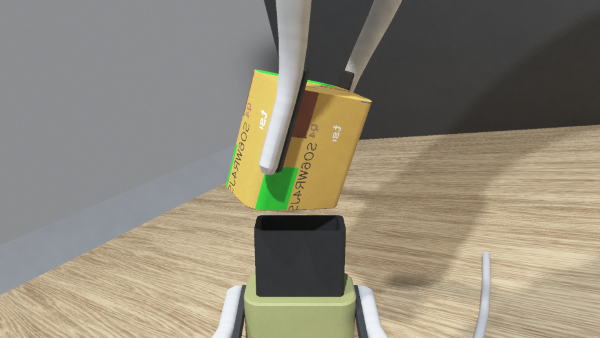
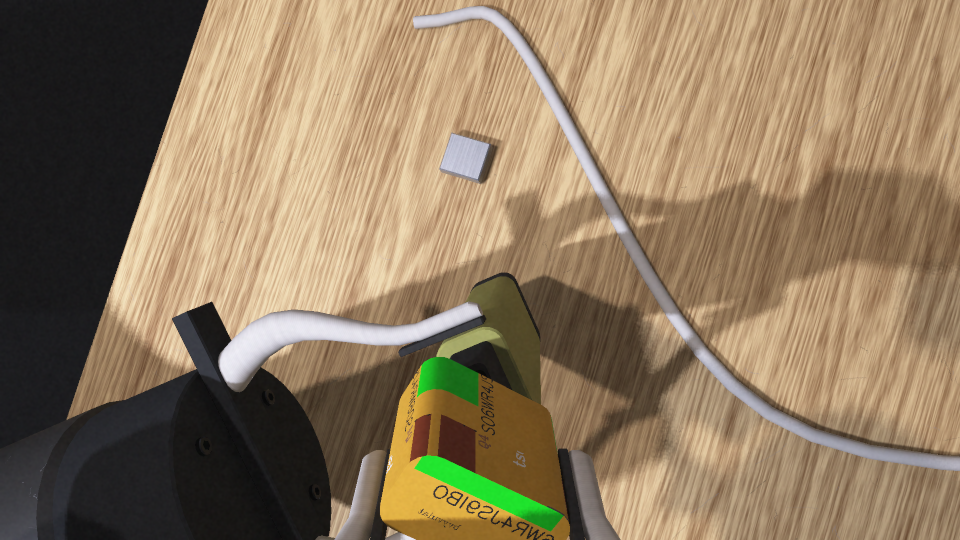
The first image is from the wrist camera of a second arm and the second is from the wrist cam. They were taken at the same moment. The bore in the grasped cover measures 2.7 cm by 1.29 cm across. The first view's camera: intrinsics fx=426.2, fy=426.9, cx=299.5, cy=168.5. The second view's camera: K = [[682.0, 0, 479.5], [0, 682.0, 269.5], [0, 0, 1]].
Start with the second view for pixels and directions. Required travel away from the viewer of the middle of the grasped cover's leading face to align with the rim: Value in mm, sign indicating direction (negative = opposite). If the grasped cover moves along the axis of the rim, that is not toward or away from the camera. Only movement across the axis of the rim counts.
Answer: 4.6

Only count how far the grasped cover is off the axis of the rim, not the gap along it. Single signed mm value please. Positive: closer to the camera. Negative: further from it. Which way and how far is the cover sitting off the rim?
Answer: 4.6

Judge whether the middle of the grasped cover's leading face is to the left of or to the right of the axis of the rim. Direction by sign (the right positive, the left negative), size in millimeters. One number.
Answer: -1.9

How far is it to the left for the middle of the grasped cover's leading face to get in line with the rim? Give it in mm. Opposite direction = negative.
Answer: -1.9

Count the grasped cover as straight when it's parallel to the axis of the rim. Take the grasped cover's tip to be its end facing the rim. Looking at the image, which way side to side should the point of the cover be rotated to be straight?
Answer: Right

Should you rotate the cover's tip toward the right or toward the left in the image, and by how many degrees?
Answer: Toward the right, 7.9°

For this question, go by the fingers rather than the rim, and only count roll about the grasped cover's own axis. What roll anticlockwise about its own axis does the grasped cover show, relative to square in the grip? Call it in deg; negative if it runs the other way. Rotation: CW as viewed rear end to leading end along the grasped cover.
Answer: -30.4

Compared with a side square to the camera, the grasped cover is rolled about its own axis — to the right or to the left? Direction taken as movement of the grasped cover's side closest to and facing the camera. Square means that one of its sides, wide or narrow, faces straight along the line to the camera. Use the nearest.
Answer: right

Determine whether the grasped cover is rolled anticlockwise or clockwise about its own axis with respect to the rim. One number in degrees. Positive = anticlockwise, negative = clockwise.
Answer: 34.8

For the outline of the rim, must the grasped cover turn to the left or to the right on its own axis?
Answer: right

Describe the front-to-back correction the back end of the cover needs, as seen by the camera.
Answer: Leaning toward the camera
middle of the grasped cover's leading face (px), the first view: (283, 195)
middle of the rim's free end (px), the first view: (300, 223)
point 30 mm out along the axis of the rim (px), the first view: (300, 120)
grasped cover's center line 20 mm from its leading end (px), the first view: (302, 130)
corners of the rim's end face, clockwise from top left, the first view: (257, 215), (342, 215), (346, 231), (253, 231)
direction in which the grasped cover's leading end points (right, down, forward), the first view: [-0.27, 0.91, 0.31]
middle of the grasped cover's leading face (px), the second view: (475, 412)
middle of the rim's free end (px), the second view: (482, 420)
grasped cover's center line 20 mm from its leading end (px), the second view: (475, 473)
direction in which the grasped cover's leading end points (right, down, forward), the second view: [0.00, -0.39, 0.92]
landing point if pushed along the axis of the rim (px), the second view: (479, 400)
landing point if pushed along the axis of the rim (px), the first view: (283, 221)
